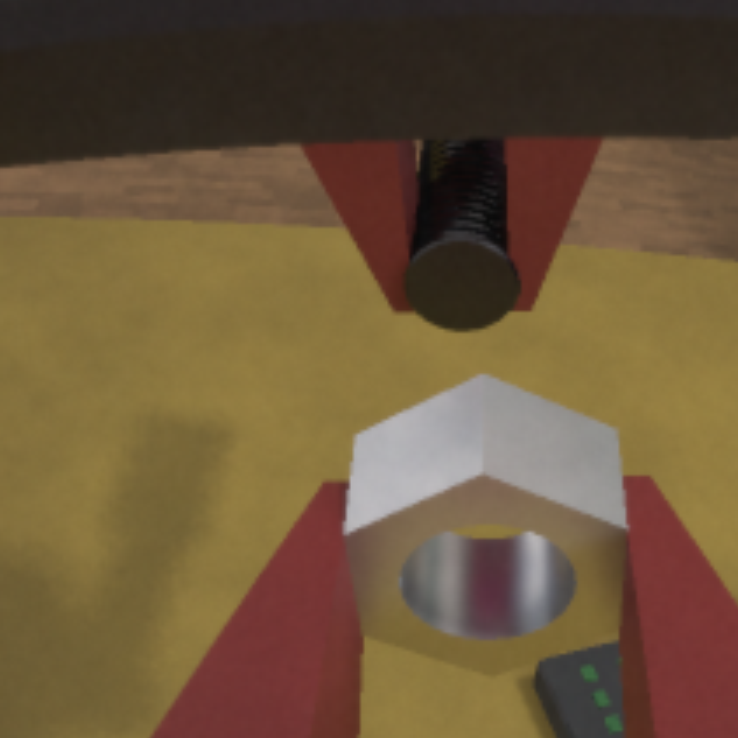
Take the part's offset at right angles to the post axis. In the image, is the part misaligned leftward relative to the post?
No
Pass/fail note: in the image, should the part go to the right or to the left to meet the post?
To the left
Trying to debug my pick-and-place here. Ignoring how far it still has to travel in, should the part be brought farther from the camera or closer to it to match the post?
Farther
